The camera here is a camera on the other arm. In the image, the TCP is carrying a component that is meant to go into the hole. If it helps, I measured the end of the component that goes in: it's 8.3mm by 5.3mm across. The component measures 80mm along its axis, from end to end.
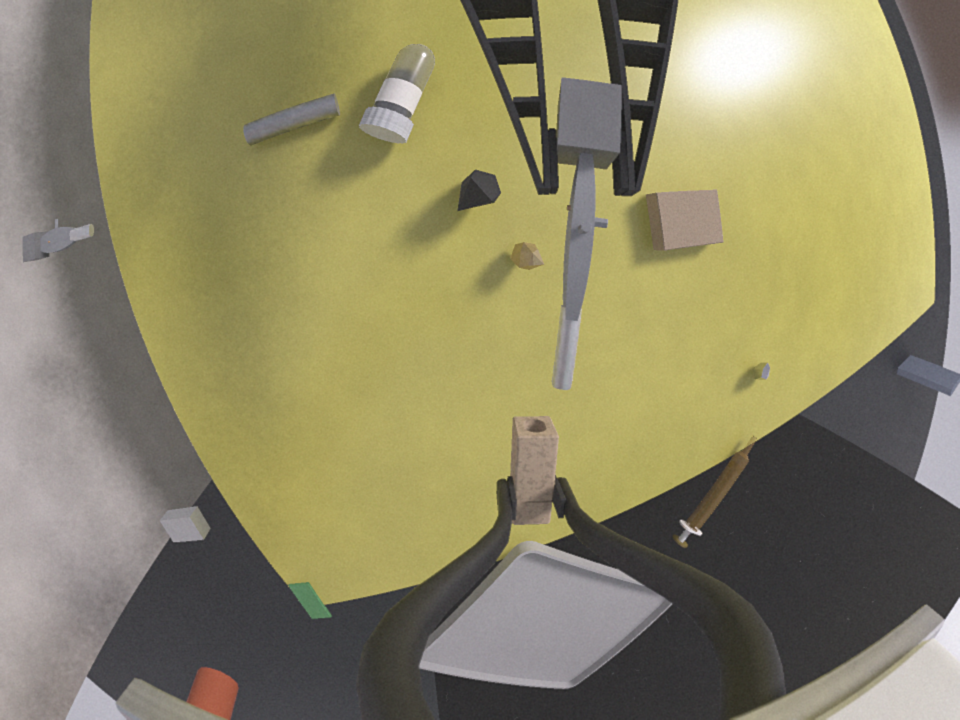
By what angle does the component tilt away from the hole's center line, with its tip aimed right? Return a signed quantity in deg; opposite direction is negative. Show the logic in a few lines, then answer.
Tip at (561, 385)
50 mm back along its center line: (581, 198)
If it were straight, that would be at (567, 197)
The difference has a component of 14.2 px right
At about 3.86 px/mm, that's 14.2 / 3.86 = 3.7 mm
Its tail end leans asin(3.7 / 50) = 4° that way, so its tip points left
Answer: -4
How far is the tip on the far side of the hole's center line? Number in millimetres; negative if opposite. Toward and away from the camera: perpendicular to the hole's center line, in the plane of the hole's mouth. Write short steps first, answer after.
Tip at (561, 385), hole at (534, 425)
Gap along the axis ≈ 9.5 mm
Pushed straight in, it lands at (558, 417)
Its miss has a component of 9.5 px away from the camera
Scale that way ≈ 1.41 px/mm
Offset = 9.5 / 1.41 = 6.7 mm
Answer: +6.7
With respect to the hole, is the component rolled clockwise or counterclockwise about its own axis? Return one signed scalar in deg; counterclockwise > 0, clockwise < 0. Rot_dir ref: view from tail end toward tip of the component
-8
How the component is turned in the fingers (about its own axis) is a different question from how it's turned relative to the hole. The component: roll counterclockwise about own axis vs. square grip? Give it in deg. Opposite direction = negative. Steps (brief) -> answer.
Across its tip, its midline runs from (552, 384) to (570, 386)
Square in the fingers, that would run from (552, 384) to (570, 386)
So it's rolled about 0°
Answer: 0
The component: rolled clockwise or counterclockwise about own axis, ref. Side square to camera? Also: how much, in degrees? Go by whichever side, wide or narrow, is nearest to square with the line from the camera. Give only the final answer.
6° counterclockwise
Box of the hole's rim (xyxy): [523, 419, 546, 432]
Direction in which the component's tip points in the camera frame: [-0.08, 0.97, 0.25]
